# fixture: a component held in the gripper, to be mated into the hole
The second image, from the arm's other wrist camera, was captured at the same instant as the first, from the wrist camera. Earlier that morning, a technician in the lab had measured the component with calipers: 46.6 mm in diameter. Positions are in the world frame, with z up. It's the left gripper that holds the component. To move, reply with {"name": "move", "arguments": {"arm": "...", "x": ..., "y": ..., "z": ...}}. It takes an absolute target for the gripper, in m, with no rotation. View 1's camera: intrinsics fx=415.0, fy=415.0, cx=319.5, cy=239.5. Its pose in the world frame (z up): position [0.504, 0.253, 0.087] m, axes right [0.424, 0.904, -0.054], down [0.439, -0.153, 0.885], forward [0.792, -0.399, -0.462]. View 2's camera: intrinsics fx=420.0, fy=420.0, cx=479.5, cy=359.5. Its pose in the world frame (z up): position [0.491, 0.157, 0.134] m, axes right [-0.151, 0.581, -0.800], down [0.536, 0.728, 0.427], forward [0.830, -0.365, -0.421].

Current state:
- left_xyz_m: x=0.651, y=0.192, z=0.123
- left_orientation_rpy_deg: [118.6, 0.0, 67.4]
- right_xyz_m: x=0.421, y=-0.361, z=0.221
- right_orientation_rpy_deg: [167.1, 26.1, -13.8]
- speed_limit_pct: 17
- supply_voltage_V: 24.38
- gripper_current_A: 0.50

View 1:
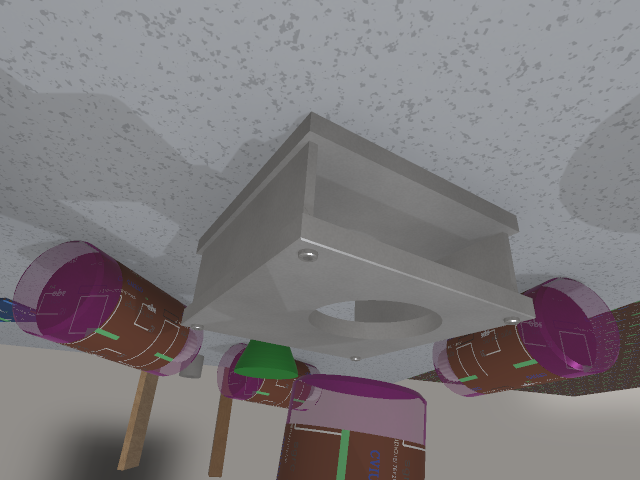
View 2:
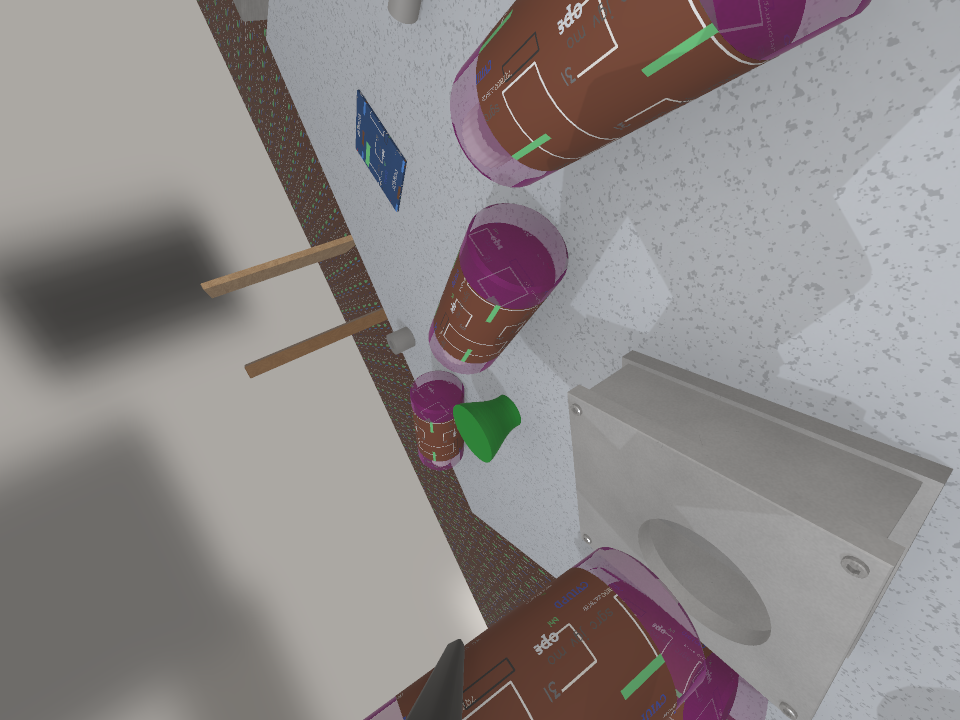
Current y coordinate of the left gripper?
0.192
